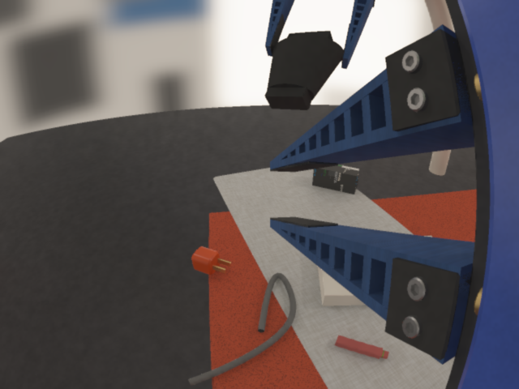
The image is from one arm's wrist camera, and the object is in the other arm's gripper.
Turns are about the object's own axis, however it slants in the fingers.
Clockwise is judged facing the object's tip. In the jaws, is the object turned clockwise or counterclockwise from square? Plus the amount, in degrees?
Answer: counterclockwise, 17°

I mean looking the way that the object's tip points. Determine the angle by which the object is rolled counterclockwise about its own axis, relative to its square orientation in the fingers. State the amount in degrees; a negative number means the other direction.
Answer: -17

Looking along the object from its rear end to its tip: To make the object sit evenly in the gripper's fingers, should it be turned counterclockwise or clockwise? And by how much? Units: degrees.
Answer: counterclockwise, 17°

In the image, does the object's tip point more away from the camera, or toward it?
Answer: toward

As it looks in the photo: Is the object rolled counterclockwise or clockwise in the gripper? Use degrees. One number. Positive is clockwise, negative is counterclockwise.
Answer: -17
